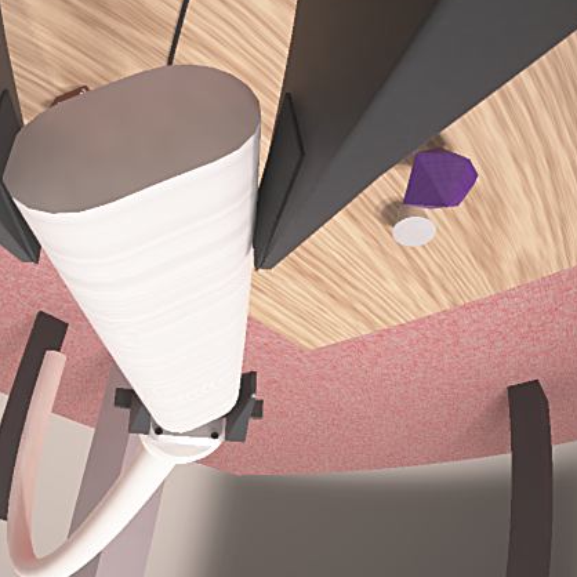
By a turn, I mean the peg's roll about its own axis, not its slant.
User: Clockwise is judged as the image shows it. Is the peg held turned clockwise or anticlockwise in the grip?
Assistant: Anticlockwise
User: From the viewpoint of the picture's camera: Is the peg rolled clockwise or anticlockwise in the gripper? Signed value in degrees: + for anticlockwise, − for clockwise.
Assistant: 25
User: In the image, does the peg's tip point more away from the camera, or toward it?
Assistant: Away
